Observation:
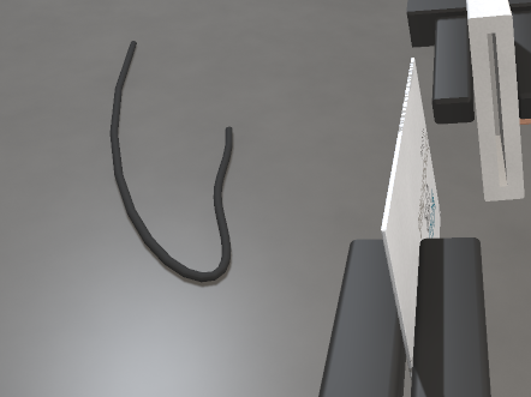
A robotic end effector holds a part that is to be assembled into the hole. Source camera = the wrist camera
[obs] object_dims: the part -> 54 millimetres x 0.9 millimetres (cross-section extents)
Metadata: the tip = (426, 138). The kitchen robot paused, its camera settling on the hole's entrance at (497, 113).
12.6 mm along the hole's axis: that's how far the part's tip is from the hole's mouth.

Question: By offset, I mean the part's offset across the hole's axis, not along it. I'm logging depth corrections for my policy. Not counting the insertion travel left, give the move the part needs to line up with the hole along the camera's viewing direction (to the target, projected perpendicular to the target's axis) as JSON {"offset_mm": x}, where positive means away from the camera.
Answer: {"offset_mm": -1.2}

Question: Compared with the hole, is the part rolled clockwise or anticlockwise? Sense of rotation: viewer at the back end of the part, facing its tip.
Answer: anticlockwise

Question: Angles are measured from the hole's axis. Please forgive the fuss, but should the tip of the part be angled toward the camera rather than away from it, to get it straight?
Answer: Yes

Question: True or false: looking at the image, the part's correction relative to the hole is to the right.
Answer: True

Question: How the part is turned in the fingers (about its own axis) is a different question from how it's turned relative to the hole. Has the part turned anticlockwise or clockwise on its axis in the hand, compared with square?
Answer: anticlockwise
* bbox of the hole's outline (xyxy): [487, 32, 507, 186]
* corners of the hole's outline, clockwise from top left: (487, 33), (495, 32), (507, 186), (499, 186)
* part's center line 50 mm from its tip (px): (417, 236)
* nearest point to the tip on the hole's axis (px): (500, 132)
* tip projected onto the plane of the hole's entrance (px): (427, 119)
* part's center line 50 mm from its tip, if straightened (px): (420, 244)
